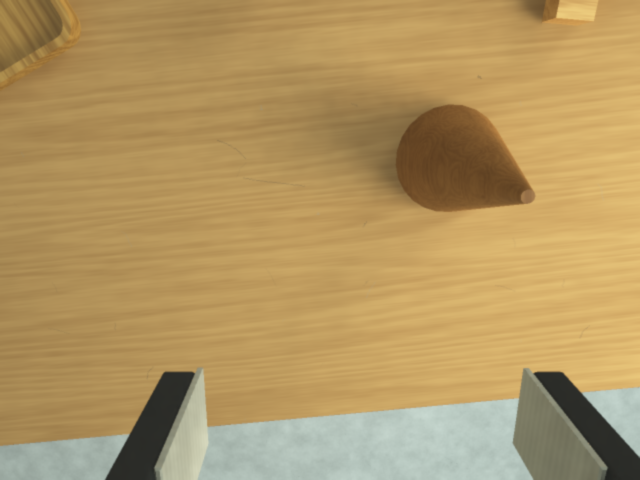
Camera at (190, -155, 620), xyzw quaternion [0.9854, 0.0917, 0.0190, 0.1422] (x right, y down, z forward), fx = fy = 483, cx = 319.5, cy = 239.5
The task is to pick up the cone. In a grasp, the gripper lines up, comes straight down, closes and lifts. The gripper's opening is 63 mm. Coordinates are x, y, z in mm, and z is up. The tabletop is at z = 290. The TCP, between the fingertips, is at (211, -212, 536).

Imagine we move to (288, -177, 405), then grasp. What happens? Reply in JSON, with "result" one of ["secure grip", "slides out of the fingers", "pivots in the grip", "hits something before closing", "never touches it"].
{"result": "secure grip"}
